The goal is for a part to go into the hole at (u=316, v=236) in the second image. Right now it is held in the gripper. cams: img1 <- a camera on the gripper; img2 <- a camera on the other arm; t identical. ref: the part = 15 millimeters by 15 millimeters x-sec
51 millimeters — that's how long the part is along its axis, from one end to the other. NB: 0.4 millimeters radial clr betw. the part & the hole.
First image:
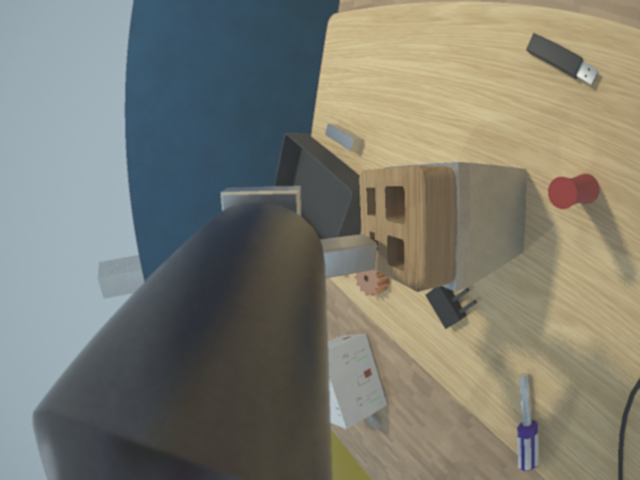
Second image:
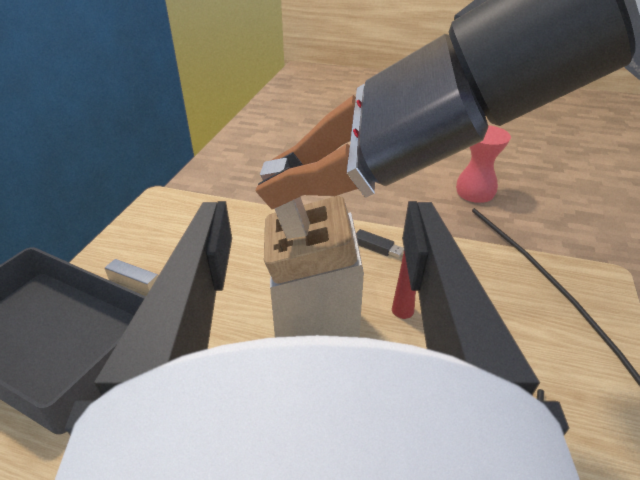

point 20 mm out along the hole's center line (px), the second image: x=308, y=213
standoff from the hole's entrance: 9.4 mm
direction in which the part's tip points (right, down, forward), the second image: [0.27, 0.74, 0.61]
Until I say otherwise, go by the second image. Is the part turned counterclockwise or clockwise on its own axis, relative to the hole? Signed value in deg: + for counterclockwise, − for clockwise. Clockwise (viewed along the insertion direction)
-10
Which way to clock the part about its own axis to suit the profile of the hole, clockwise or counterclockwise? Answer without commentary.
counterclockwise
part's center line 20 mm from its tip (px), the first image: x=332, y=257
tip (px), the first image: x=368, y=251
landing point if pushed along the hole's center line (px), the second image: x=302, y=240
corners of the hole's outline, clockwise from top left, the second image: x=305, y=232, x=327, y=226, x=329, y=240, x=306, y=246
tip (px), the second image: x=298, y=230
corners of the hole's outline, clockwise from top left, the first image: x=386, y=234, x=404, y=239, x=404, y=271, x=387, y=264
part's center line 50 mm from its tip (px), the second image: x=274, y=167
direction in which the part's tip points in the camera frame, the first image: [0.94, -0.12, 0.31]
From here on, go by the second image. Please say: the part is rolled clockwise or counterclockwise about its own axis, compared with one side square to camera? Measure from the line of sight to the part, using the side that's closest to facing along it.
clockwise
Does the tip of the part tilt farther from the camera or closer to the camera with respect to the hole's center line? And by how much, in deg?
0°
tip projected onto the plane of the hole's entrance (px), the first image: x=384, y=249
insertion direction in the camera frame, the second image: [0.27, 0.74, 0.61]
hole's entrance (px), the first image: x=395, y=252
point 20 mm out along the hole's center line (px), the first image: x=359, y=258
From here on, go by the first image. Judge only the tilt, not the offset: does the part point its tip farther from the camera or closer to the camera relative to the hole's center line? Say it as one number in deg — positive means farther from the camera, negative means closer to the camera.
0
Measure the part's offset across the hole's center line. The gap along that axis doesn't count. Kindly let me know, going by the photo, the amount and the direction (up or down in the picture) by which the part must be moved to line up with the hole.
Down, 2.5 mm
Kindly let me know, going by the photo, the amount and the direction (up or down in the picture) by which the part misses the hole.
Up, 2.5 mm
